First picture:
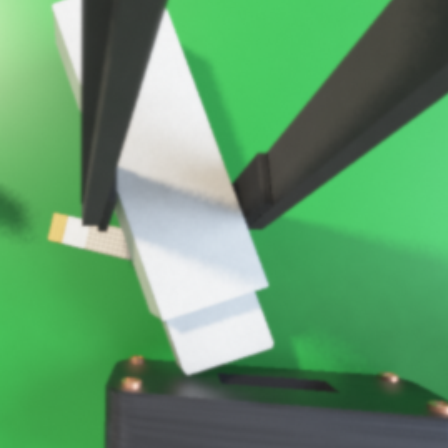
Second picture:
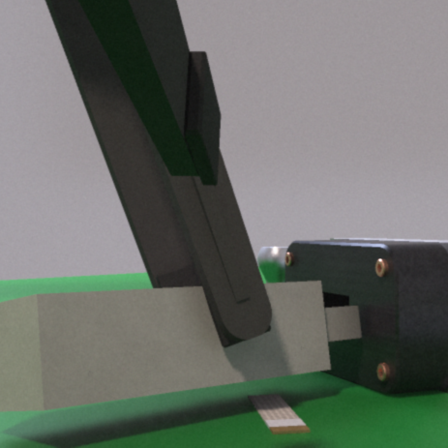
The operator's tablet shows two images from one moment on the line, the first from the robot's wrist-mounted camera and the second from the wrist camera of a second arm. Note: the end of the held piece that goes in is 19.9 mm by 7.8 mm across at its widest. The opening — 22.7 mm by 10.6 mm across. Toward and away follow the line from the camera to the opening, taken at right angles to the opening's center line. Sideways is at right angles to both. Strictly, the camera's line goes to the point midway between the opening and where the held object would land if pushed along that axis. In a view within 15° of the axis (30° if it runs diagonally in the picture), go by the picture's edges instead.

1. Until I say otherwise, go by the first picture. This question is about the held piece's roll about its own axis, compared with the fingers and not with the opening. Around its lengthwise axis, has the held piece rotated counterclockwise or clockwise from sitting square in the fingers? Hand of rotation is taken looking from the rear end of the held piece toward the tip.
clockwise

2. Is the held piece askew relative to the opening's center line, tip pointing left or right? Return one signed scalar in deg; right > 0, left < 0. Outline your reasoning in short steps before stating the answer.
Tip at [225, 358]
50 mm back along its center line: [150, 149]
If it were straight, that would be at [229, 134]
The difference has a component of 77.2 px left
At about 4.56 px/mm, that's 77.2 / 4.56 = 16.9 mm
Its rear end leans asin(16.9 / 50) = 20° that way, so its tip points right
So: 20

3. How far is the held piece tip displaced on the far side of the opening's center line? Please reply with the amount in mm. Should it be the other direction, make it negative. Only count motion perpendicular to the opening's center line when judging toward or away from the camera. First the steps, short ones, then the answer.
The first picture: tip at [225, 358], opening at [274, 382]
The second picture: tip at [332, 324], opening at [329, 312]
Let g be the gap along the axis, d the offset away from the first picture's camera, and s the offset to the right in the first picture
s ≈ -10.1 mm
In the first picture it looks 4.0 mm out along the axis: 0.98 g + 0.21 d + 0.01 s = 4.0
In the second picture it looks 3.0 mm across the axis (down is positive): 0.97 d - 0.25 s = 3.0
Solving: g = 4.1 mm, d = 0.5 mm
So: 0.5

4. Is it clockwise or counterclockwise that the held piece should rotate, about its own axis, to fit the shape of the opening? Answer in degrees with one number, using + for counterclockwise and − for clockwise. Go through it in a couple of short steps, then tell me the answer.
Across its tip, its midline runs from [184, 371] to [266, 345]
Matched to the opening, that would run from [183, 370] to [268, 346]
So it's rolled about 9° counterclockwise
So: -9
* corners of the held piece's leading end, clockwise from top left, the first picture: [181, 368], [260, 342], [272, 347], [187, 374]
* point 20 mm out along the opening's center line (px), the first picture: [275, 289]
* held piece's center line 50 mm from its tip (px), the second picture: [167, 340]
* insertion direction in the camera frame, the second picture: [0.92, 0.00, 0.38]
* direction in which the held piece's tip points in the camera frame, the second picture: [0.74, 0.03, 0.68]
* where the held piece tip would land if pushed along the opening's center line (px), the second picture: [347, 323]
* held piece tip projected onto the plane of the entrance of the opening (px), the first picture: [224, 376]

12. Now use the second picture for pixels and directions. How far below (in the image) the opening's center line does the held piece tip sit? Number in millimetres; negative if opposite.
3.0

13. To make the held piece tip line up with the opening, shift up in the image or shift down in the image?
up
